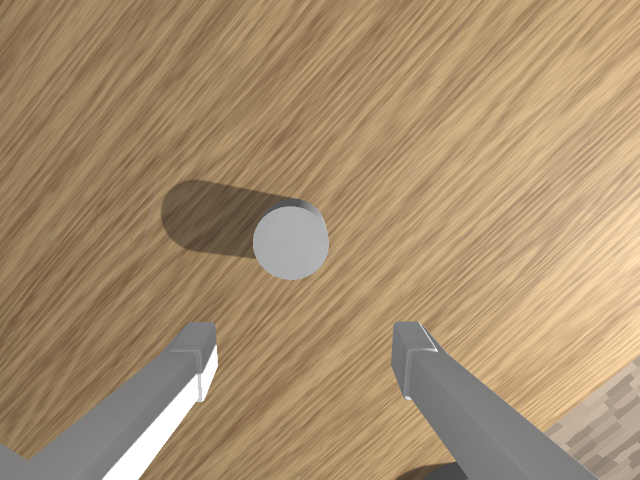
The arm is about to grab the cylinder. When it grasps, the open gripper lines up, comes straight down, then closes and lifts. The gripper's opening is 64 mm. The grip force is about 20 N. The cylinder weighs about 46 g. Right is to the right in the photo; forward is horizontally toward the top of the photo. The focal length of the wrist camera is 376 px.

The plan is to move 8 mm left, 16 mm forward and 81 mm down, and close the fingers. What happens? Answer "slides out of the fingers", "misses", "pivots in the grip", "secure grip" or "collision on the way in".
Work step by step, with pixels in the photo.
Open fingertips: [233, 245] and [347, 245]
Their height above the table: 40 mm
Way in: clear.
Between the pads: nothing. They close 7 mm short of it.
Answer: misses

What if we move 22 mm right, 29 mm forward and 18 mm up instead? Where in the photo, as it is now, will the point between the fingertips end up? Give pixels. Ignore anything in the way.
[375, 286]

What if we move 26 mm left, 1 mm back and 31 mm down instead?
[247, 312]

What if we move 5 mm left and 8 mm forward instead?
[292, 324]

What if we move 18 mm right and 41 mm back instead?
[351, 437]
